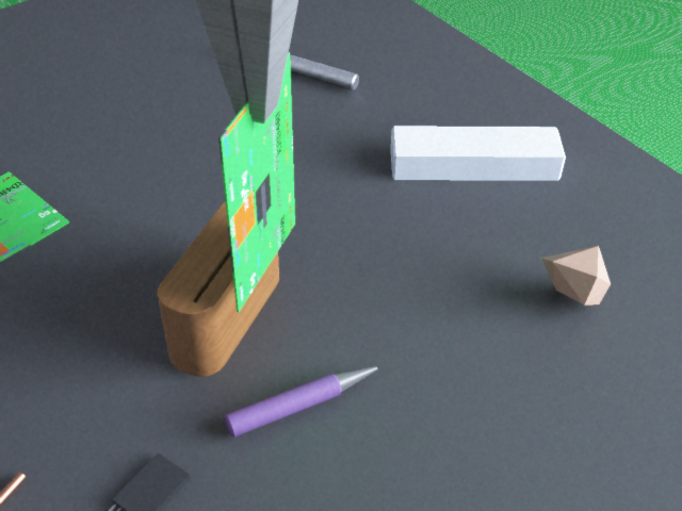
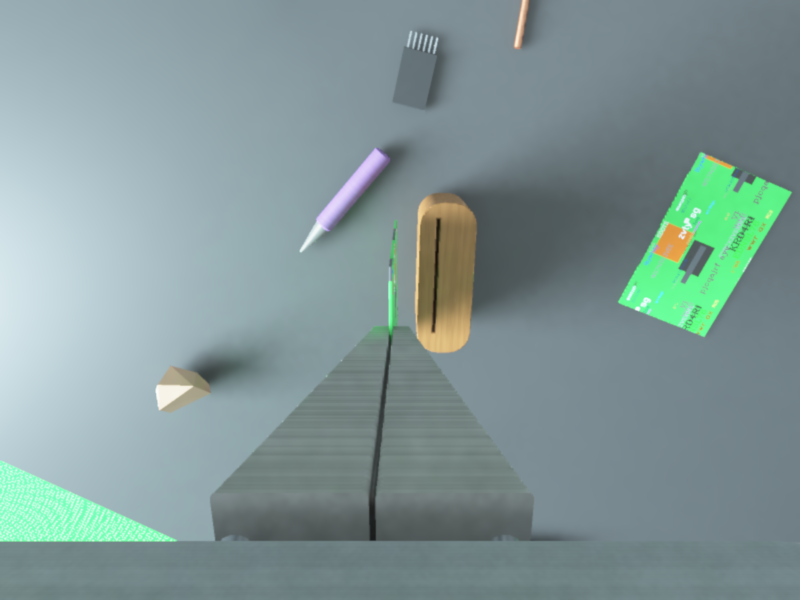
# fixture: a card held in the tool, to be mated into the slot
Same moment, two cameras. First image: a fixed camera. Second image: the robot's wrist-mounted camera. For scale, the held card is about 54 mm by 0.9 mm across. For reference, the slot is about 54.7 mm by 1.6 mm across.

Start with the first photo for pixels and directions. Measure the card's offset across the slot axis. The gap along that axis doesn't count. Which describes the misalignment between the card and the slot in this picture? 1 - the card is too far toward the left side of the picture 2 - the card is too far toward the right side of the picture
2
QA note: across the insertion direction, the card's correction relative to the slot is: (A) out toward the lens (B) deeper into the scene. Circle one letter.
B
